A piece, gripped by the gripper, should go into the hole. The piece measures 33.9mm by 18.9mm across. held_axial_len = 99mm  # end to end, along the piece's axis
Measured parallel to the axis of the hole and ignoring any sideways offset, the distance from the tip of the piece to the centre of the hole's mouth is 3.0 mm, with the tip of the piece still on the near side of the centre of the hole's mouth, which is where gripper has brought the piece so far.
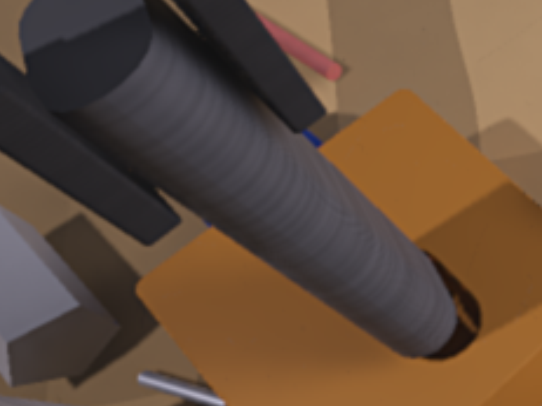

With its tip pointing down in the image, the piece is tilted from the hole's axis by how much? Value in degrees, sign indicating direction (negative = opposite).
2

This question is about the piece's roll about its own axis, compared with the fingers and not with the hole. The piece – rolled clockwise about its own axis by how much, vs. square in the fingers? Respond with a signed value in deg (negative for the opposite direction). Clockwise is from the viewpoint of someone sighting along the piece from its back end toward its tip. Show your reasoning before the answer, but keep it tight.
Across its tip, its midline runs from (378, 322) to (441, 280)
Square in the fingers, that would run from (382, 328) to (437, 275)
So it's rolled about 13° clockwise
Answer: 13

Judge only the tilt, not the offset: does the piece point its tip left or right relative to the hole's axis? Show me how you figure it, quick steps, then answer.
Tip at (410, 301)
50 mm back along its center line: (290, 201)
If it were straight, that would be at (333, 207)
The difference has a component of 47.3 px left
At about 4.97 px/mm, that's 47.3 / 4.97 = 9.5 mm
Its back end leans asin(9.5 / 50) = 11° that way, so its tip points right
Answer: right

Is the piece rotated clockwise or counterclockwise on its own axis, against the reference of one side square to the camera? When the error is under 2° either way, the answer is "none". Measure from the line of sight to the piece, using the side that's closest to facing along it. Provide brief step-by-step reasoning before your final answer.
Across its tip, its midline runs from (378, 322) to (441, 280)
Square to the camera, that would run from (384, 329) to (435, 273)
So it's rolled about 18° clockwise
Answer: clockwise

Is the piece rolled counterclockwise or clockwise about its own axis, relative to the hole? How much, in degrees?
clockwise, 13°

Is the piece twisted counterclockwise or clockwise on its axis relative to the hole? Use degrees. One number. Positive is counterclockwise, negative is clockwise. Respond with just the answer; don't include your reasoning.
-13

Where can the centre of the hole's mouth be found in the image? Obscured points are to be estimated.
(421, 303)

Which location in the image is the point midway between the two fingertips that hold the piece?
(211, 144)

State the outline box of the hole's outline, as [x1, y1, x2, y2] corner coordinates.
[365, 250, 478, 359]

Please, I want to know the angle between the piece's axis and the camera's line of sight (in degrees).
38°

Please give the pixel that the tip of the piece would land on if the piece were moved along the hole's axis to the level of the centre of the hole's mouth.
(413, 305)

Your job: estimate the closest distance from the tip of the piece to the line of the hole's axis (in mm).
2.1 mm
